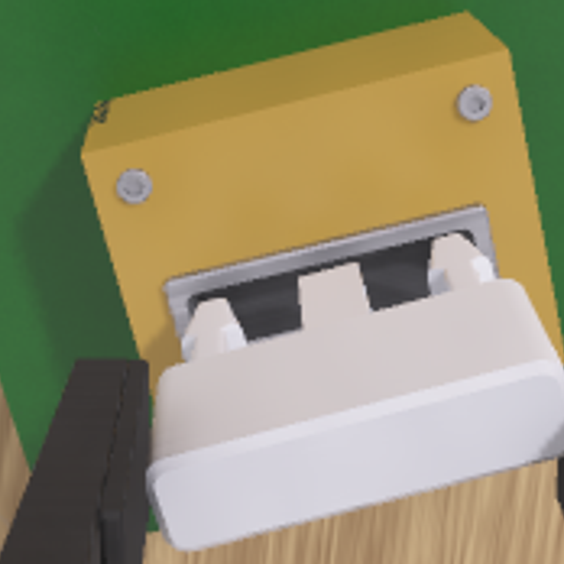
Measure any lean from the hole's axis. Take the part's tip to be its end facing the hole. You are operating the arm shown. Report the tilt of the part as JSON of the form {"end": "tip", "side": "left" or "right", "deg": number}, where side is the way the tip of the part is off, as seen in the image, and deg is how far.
{"end": "tip", "side": "right", "deg": 2}
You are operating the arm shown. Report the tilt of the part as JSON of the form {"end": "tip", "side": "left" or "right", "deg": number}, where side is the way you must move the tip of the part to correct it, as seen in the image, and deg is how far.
{"end": "tip", "side": "left", "deg": 2}
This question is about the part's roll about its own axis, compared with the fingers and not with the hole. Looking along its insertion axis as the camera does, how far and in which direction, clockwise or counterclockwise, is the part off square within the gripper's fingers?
It's 16° counterclockwise off square in the fingers.
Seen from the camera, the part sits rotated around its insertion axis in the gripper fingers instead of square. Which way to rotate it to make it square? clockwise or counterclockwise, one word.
clockwise
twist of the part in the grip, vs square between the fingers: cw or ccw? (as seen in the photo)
ccw
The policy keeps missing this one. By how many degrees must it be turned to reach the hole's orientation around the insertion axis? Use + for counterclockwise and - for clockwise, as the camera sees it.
-3°
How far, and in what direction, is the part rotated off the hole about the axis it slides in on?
3 degrees counterclockwise
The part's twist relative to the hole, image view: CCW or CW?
CCW
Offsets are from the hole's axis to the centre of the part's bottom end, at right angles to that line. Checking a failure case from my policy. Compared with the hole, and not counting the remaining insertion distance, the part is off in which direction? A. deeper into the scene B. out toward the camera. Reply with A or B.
B
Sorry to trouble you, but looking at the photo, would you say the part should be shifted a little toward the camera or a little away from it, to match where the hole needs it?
away
